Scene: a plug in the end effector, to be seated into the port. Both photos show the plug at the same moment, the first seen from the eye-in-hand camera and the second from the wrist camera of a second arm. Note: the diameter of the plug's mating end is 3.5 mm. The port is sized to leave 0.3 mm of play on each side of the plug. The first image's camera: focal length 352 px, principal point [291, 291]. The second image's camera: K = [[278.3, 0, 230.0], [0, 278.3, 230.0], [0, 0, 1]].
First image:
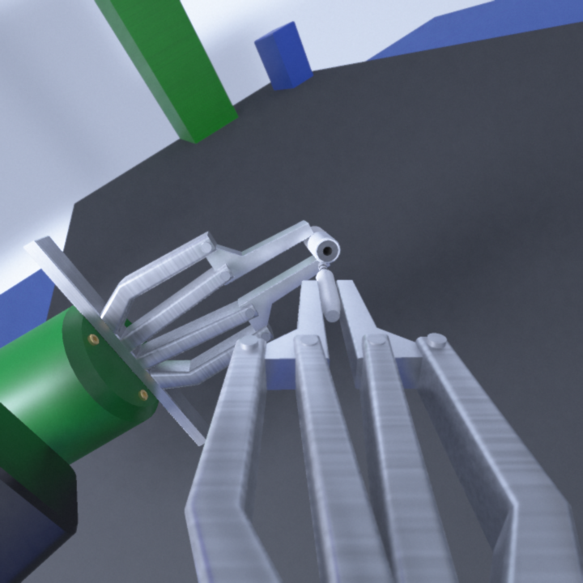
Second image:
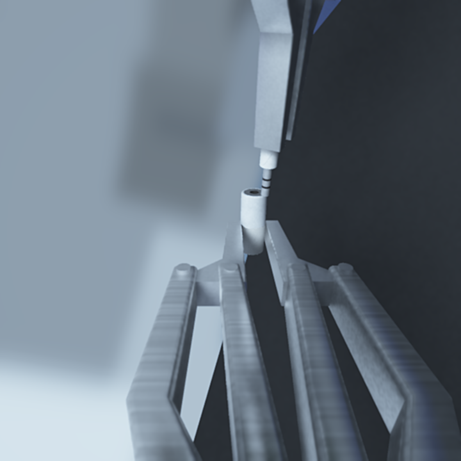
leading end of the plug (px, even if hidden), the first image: [322, 264]
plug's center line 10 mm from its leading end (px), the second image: [267, 174]
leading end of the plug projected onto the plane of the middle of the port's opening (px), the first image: [322, 264]
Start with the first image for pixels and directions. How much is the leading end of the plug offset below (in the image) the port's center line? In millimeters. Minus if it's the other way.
+5.9
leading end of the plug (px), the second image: [264, 195]
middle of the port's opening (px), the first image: [327, 251]
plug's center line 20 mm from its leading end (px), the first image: [326, 283]
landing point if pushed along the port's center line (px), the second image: [264, 196]
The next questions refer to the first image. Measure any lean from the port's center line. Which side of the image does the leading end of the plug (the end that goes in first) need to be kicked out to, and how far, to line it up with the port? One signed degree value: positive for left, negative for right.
8°
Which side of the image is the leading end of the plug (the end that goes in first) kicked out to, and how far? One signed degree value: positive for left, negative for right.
-8°
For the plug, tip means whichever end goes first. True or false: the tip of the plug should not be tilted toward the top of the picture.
True
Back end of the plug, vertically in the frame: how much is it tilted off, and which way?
5°, down
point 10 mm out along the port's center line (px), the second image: [255, 170]
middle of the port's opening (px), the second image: [254, 192]
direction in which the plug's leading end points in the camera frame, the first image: [0.01, -0.43, 0.90]
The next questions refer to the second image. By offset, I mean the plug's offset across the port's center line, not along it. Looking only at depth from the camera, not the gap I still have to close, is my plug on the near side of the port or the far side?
It's on the near side.
